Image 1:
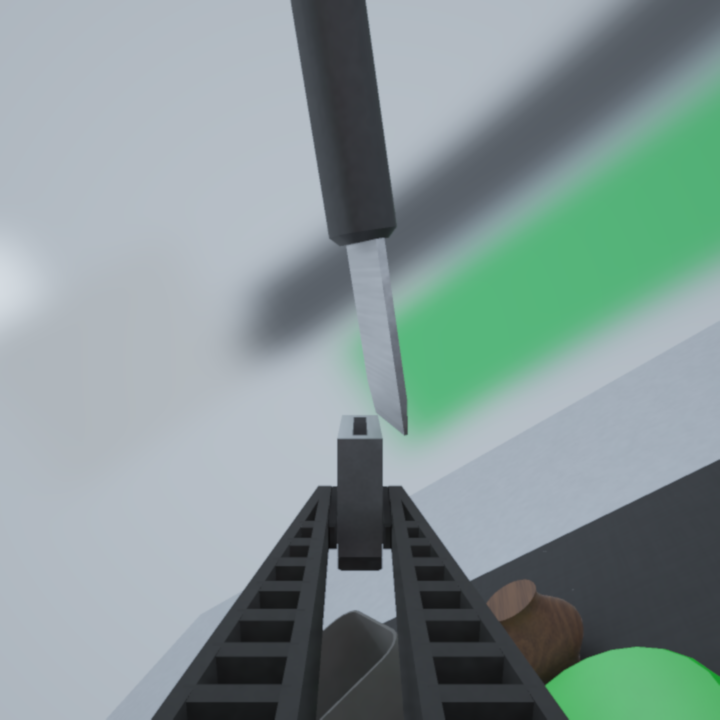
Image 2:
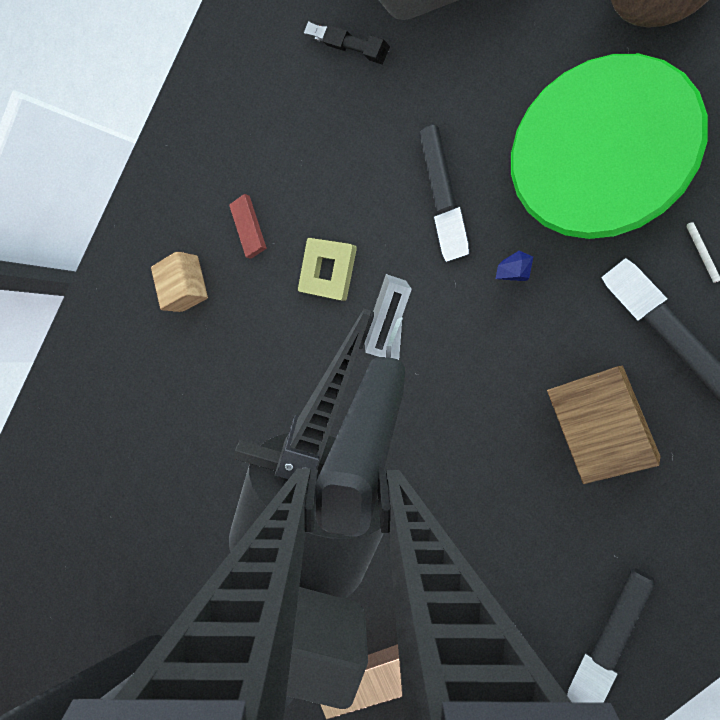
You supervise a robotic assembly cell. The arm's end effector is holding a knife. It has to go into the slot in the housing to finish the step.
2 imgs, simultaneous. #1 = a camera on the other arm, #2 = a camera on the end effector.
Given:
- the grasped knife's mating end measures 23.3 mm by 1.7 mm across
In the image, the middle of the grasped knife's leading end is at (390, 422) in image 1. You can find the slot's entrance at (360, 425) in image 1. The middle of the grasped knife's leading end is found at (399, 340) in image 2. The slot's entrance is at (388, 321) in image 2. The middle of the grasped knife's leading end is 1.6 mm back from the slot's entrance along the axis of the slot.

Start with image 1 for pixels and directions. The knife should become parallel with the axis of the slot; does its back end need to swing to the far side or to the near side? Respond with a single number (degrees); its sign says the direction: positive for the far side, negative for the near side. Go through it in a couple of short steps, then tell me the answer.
If it were straight, the knife would be seen about 80° from end-on
It's seen about 72° from end-on
Its back end leans 80 - 72 = 8° to the near side, so its tip points to the far side
Answer: 8
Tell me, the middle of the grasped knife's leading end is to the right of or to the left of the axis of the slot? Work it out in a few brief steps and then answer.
Tip at (390, 422), slot at (360, 425)
Gap along the axis ≈ 1.6 mm
Pushed straight in, it lands at (390, 430)
Its miss has a component of 30.7 px right
Scale that way ≈ 4.32 px/mm
Offset = 30.7 / 4.32 = 7.1 mm
Answer: right
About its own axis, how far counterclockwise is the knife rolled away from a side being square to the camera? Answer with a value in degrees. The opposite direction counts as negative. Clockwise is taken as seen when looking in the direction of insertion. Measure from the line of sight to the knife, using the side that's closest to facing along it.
16
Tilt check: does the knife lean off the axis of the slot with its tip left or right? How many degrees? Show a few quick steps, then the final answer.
Tip at (390, 422)
50 mm back along its center line: (356, 195)
If it were straight, that would be at (391, 198)
The difference has a component of 34.9 px left
At about 4.66 px/mm, that's 34.9 / 4.66 = 7.5 mm
Its back end leans asin(7.5 / 50) = 9° that way, so its tip points right
Answer: right, 9°
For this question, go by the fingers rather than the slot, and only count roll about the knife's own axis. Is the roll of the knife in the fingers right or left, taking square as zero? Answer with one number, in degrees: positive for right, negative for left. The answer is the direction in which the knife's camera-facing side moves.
-1
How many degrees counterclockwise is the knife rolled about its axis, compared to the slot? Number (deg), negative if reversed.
15
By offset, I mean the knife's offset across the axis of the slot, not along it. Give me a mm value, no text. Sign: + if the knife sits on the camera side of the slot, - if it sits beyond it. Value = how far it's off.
5.9
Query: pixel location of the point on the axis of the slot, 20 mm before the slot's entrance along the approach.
(360, 341)
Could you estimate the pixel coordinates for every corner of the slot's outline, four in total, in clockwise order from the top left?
(353, 416), (366, 416), (367, 435), (352, 435)
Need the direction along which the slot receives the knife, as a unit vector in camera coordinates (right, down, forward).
[0.00, 1.00, 0.06]
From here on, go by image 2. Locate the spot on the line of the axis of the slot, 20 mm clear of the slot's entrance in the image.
(391, 332)
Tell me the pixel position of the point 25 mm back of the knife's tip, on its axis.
(392, 362)
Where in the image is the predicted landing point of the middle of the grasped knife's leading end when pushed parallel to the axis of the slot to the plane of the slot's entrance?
(399, 339)
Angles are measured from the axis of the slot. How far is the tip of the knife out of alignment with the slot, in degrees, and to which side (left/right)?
11 degrees, right
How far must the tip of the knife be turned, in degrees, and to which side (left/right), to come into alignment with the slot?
11 degrees, left
